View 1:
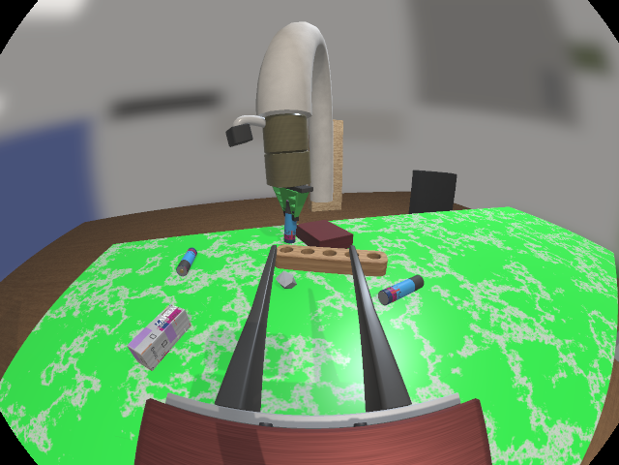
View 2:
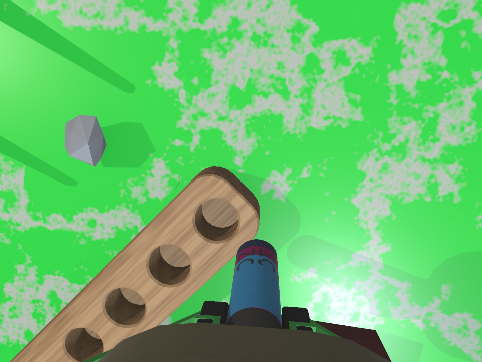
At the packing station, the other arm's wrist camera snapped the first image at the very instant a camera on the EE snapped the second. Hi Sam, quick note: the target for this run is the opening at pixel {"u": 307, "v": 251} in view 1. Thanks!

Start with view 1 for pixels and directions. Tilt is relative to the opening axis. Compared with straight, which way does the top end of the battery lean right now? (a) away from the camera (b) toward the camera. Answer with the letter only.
a
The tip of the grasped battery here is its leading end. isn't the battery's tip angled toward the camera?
yes
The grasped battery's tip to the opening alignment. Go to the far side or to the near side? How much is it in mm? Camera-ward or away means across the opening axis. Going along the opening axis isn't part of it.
31.8 mm to the near side
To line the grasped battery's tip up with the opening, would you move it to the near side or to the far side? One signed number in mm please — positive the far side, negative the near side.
-31.8
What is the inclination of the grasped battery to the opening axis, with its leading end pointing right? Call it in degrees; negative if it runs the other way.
-6
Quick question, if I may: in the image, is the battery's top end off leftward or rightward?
It is off 6° rightward.
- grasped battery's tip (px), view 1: (289, 241)
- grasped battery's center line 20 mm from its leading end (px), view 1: (290, 229)
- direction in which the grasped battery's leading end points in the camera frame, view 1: [-0.09, 0.95, 0.29]
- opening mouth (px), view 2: (168, 265)
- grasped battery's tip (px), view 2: (256, 257)
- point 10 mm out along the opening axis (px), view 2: (162, 275)
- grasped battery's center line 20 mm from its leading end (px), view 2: (255, 283)
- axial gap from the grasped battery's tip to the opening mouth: 2.2 mm
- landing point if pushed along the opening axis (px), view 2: (256, 255)
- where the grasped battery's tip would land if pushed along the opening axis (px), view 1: (289, 242)
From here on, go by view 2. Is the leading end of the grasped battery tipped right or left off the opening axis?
left
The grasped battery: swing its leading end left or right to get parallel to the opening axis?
right
